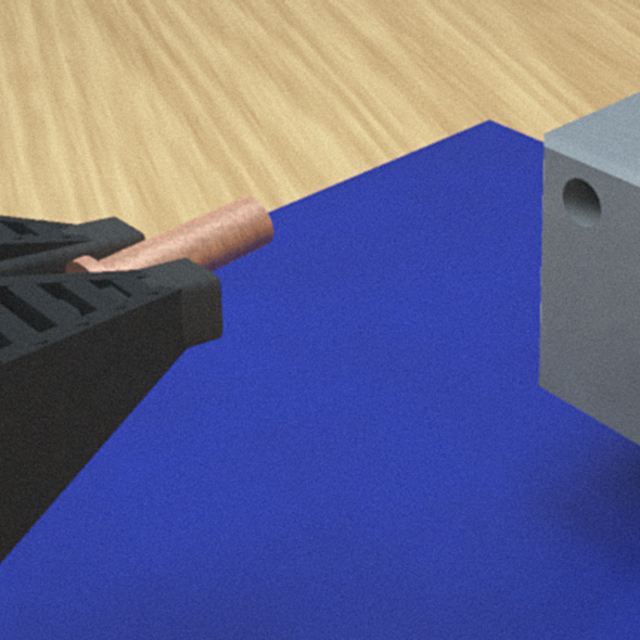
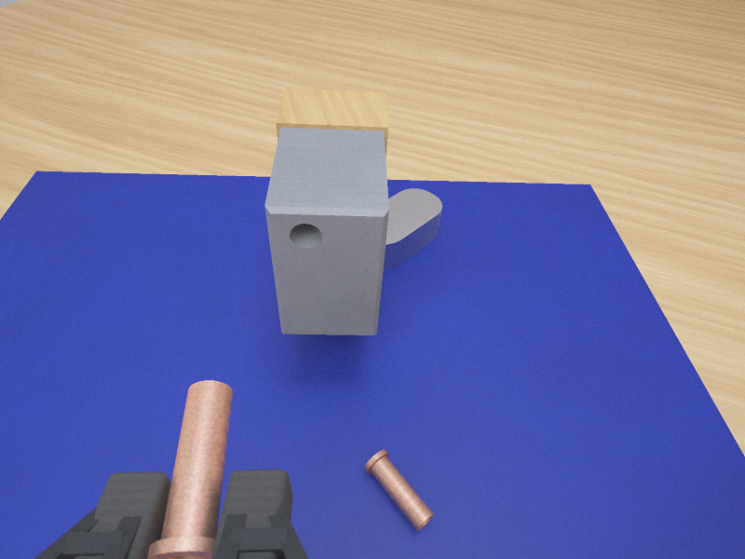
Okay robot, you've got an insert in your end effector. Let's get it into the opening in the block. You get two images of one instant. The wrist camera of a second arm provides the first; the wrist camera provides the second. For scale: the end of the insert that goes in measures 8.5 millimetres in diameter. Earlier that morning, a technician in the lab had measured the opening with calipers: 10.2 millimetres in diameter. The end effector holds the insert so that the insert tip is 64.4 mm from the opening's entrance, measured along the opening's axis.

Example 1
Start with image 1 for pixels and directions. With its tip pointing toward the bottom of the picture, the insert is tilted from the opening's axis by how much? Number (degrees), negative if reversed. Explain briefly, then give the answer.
Tip at (256, 220)
10 mm back along its center line: (204, 244)
If it were straight, that would be at (201, 242)
The difference has a component of 2.9 px toward the bottom of the picture
At about 6.61 px/mm, that's 2.9 / 6.61 = 0.4 mm
Its rear end leans asin(0.4 / 10) = 2° that way, so its tip points toward the top of the picture
So: -2
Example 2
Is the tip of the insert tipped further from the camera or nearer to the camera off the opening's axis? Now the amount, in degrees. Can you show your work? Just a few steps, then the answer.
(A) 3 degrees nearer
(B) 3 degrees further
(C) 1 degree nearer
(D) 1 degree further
If it were straight, the insert would be seen about 63° from end-on
It's seen about 60° from end-on
Its rear end leans 63 - 60 = 3° nearer to the camera, so its tip points further from the camera
So: B
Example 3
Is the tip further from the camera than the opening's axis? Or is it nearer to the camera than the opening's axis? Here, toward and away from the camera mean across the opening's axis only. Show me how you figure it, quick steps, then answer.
Image 1: tip at (256, 220), opening at (581, 202)
Image 2: tip at (210, 391), opening at (306, 236)
Let g be the gap along the axis, d the offset away from image 1's camera, and s the offset downward in image 1
s ≈ -20.9 mm
In image 1 it looks 47.9 mm out along the axis: 0.74 g + 0.67 d + 0.04 s = 47.9
In image 2 it looks -15.3 mm across the axis (right is positive): -0.73 d + 0.68 s = -15.3
Solving: g = 64.5 mm, d = 1.5 mm
So: further
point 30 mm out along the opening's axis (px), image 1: (471, 258)
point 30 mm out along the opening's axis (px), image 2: (298, 310)
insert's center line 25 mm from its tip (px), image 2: (190, 527)
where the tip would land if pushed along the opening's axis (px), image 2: (256, 193)
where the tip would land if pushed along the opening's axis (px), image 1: (533, 106)
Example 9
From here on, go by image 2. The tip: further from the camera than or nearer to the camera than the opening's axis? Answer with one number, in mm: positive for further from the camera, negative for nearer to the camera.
-13.0
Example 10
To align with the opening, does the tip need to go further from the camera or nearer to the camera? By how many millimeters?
further, 13.0 mm
